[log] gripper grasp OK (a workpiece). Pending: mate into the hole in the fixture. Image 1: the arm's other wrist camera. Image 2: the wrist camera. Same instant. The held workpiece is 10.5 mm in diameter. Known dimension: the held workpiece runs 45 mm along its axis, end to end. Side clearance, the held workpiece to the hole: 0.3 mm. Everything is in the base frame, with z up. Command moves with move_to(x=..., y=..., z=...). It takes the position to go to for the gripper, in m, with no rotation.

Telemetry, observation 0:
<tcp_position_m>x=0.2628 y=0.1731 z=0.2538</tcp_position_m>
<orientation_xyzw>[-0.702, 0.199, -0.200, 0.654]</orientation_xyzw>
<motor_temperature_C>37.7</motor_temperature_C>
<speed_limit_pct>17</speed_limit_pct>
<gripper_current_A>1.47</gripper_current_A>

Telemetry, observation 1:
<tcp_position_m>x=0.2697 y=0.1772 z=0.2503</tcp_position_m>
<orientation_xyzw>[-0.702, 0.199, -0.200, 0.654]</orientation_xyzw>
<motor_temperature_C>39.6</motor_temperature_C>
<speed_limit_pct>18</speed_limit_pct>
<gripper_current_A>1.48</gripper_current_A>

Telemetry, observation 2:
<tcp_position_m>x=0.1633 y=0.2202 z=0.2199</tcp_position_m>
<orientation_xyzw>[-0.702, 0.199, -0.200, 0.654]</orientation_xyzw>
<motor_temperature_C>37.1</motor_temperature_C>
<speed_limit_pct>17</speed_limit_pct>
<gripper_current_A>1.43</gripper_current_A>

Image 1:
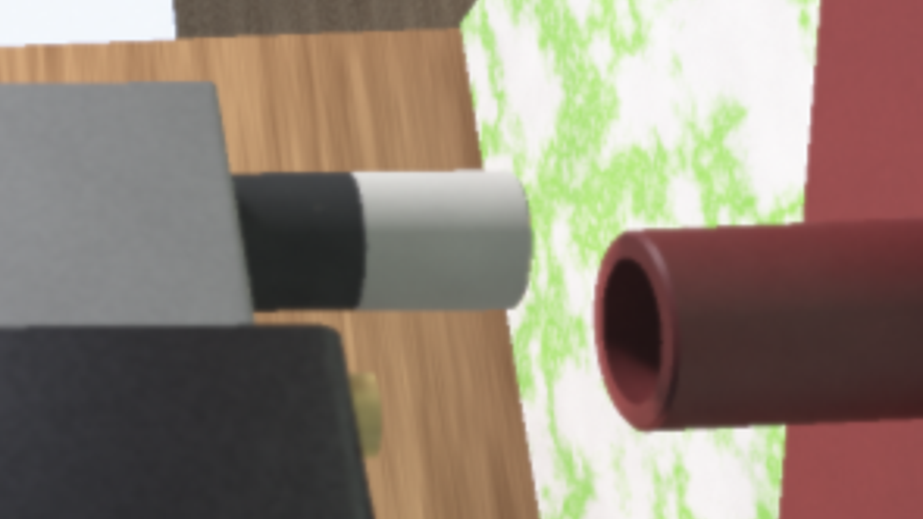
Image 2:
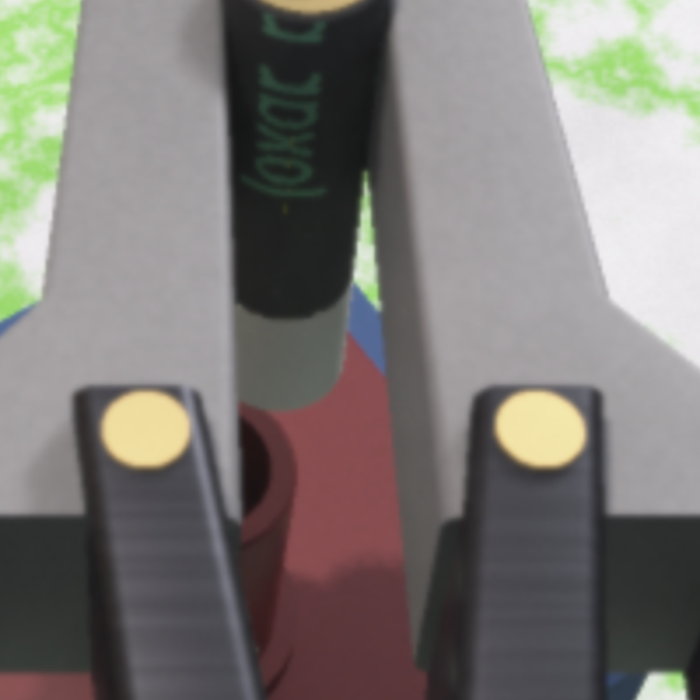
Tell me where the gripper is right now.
x=0.1633 y=0.2202 z=0.2199
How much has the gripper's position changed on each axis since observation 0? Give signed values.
x=-0.0995 y=0.0471 z=-0.0339
